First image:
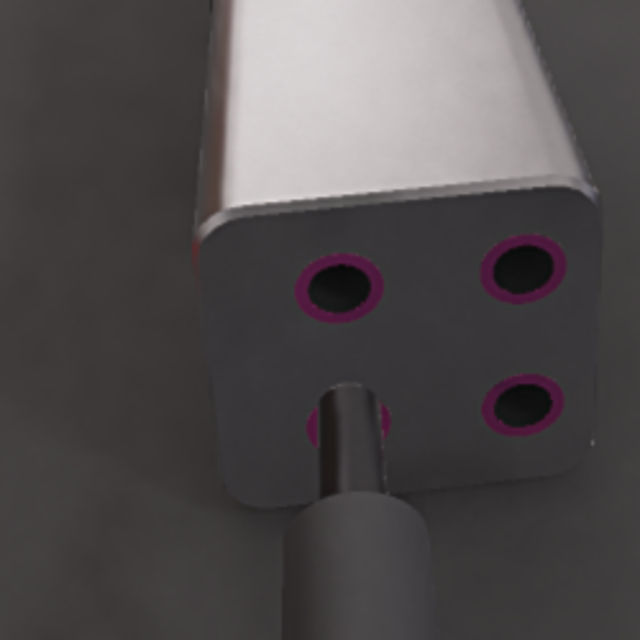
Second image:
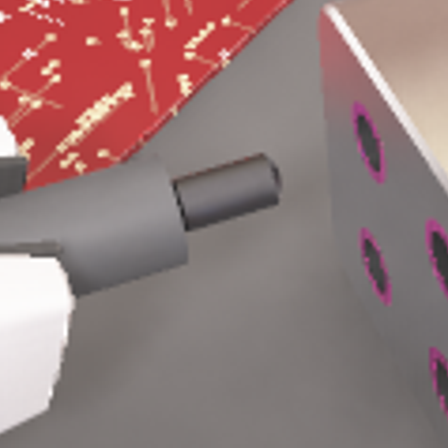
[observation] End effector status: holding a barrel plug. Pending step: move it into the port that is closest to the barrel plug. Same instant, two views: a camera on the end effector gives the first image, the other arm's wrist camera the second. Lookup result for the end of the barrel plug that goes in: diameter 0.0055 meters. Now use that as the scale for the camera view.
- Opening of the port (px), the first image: [339, 288]
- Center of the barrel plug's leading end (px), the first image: [348, 398]
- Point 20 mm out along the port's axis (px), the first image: [357, 520]
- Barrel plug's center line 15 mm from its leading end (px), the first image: [359, 607]
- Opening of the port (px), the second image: [368, 142]
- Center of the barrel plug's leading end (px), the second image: [276, 176]
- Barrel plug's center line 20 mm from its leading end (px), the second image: [82, 235]
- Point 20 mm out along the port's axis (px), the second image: [182, 201]
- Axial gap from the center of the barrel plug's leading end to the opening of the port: 10.1 mm
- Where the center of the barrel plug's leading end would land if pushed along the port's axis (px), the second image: [369, 147]
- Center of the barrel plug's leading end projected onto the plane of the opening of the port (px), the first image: [339, 294]
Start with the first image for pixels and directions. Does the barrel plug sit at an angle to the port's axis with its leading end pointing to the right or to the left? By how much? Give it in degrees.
Right, 1°
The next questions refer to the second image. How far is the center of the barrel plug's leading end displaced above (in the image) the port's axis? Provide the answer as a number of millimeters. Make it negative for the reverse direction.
-0.5
